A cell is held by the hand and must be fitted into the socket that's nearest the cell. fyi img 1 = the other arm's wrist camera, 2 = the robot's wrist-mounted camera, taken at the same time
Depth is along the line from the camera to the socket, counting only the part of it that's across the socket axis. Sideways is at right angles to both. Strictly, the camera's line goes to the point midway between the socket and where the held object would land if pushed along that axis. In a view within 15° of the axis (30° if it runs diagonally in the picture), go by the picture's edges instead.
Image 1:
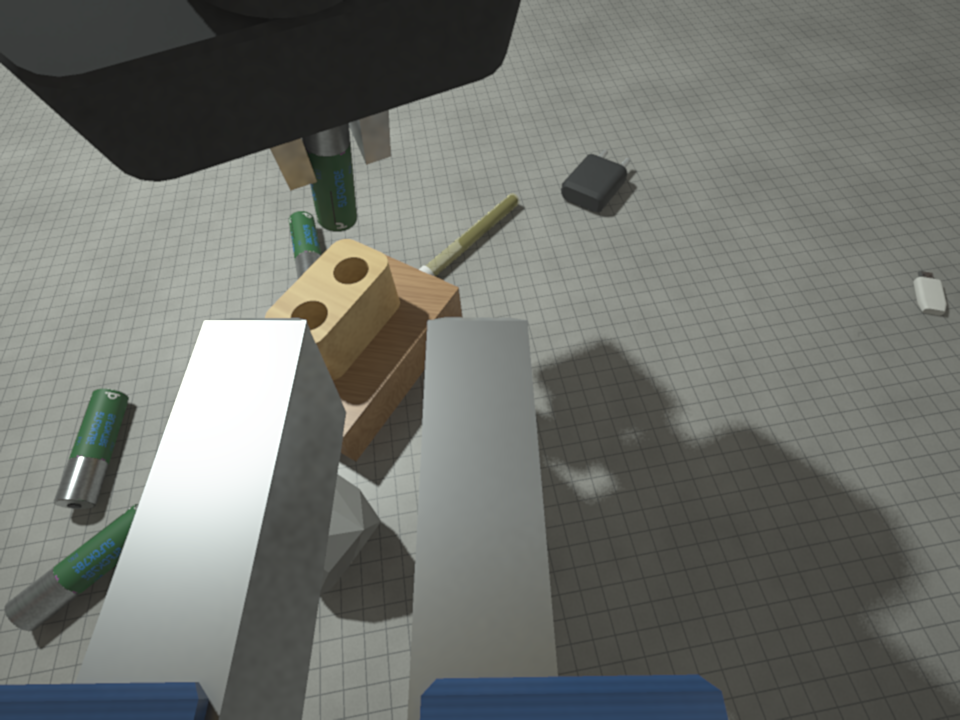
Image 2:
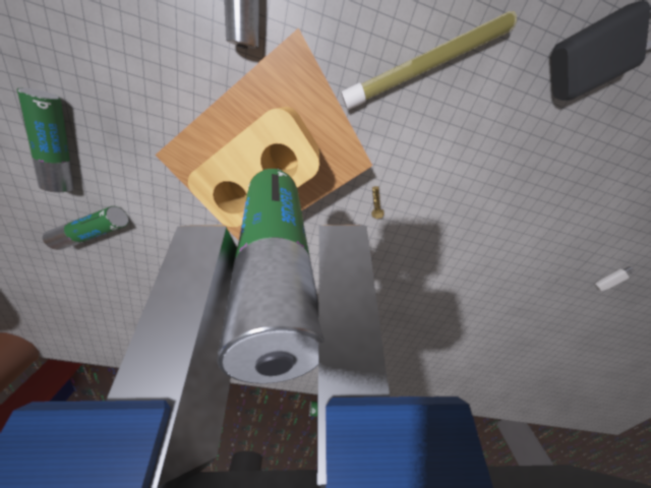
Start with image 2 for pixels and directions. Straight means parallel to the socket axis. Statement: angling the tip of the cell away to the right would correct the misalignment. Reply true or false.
true

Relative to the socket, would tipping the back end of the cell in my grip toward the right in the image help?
No

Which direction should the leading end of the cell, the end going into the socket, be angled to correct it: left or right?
right

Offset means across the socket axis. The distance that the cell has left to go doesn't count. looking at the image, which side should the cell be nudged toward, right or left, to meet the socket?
left

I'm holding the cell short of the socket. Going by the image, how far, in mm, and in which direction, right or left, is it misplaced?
4 mm, right
